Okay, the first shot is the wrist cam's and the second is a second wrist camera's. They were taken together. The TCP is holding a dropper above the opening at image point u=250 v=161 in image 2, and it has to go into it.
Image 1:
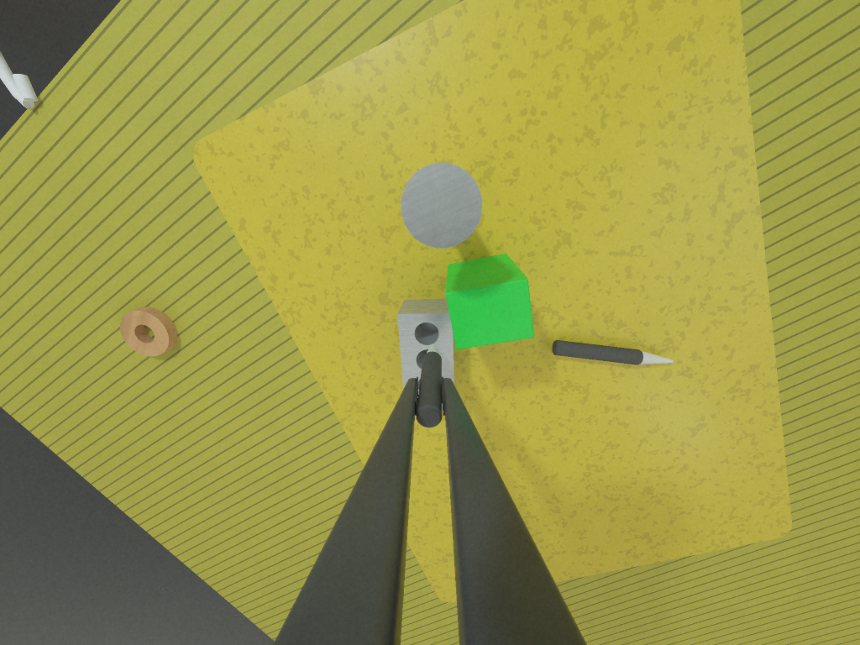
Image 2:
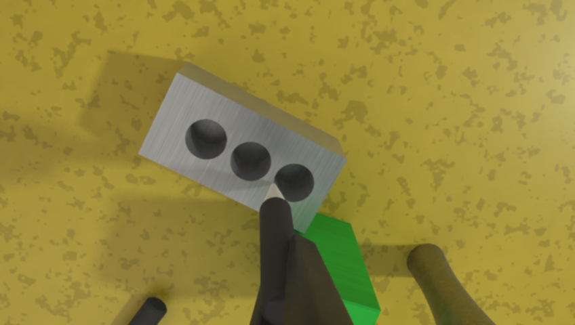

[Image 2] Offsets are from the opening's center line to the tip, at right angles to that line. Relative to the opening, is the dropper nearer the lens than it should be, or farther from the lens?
Farther
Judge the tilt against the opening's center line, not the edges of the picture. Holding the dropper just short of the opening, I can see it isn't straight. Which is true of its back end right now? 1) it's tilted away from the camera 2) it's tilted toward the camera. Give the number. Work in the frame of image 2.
1
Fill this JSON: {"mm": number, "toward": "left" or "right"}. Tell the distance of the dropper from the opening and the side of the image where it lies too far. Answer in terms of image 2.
{"mm": 8.9, "toward": "right"}
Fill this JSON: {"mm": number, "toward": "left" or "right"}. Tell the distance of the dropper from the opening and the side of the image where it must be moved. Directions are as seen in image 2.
{"mm": 8.9, "toward": "left"}
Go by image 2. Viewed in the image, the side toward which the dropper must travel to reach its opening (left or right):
Left
